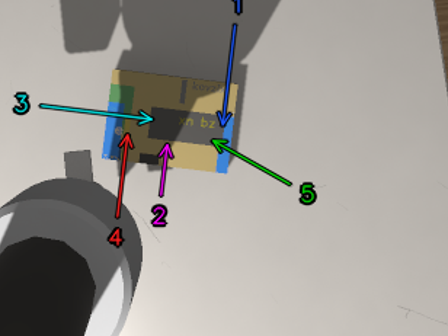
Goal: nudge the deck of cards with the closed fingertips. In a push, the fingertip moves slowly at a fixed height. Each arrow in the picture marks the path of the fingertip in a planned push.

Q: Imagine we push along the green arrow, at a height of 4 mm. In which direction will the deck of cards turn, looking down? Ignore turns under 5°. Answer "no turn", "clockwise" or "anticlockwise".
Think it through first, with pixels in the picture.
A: The push goes from [290, 184] to [213, 140].
In the picture, it goes mostly left.
The center of mass is at [170, 120].
The push's line passes through the center of mass.
Pushing left, through the center of mass, slides it with almost no turn.
Answer: no turn
